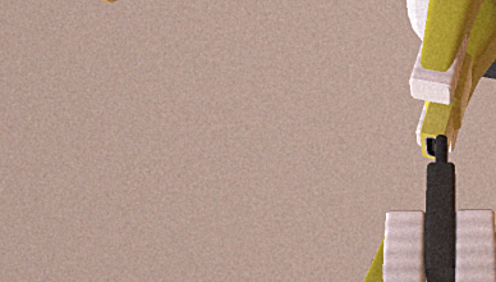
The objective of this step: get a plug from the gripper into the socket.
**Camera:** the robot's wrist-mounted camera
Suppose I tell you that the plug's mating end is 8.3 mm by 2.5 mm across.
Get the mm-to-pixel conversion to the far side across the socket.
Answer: 2.0

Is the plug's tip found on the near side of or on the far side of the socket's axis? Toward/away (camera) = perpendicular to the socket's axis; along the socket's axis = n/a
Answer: Near side

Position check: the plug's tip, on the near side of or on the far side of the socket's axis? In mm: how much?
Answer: Near side, 5.7 mm

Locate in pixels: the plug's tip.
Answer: [442, 143]

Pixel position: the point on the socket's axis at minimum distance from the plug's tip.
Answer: [431, 152]

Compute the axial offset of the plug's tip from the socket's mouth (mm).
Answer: 1.4 mm

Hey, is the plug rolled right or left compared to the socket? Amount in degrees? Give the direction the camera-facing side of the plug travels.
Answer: 0.0°

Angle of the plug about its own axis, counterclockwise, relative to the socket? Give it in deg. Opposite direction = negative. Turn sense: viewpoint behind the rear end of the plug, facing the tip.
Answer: 0.0

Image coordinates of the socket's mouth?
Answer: [433, 147]

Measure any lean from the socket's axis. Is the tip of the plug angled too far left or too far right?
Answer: Too far left

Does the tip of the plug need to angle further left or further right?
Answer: Further right

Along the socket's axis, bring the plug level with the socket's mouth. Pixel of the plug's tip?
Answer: [443, 137]
